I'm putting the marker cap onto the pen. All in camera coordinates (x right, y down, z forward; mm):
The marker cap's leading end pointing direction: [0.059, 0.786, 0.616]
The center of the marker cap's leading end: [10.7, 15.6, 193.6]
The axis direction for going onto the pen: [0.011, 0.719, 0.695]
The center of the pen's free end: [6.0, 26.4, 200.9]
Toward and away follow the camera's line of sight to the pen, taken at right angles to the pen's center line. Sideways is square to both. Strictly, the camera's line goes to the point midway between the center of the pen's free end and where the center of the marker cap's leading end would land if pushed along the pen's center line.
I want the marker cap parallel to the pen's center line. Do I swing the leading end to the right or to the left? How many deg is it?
3° left
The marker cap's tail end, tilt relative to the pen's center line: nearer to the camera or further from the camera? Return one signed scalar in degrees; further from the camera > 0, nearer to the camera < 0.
6
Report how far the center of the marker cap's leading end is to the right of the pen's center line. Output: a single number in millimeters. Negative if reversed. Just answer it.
4.7
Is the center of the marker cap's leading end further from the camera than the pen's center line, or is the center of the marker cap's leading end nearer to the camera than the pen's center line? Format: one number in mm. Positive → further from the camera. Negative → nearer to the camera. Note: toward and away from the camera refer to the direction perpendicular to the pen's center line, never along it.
2.5
